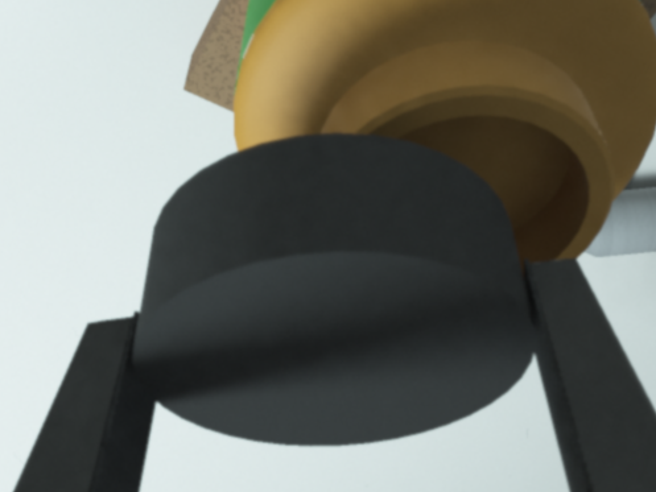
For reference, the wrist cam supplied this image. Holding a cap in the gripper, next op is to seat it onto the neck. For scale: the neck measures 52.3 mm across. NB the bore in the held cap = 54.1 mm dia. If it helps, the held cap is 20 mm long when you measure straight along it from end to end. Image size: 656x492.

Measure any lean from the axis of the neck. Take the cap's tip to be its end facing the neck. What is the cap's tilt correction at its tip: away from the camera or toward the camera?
The tip needs 7° away from the camera.
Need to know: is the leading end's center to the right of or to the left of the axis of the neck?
left
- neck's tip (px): (466, 217)
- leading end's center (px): (336, 260)
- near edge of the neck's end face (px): (463, 96)
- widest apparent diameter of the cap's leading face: 359 px
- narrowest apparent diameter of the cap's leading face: 215 px
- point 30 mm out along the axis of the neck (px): (495, 359)
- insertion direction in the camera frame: [-0.07, -0.71, 0.70]
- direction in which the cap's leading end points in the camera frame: [-0.08, -0.79, 0.61]
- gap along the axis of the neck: 7 mm
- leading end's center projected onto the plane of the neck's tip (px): (335, 230)
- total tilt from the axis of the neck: 7°
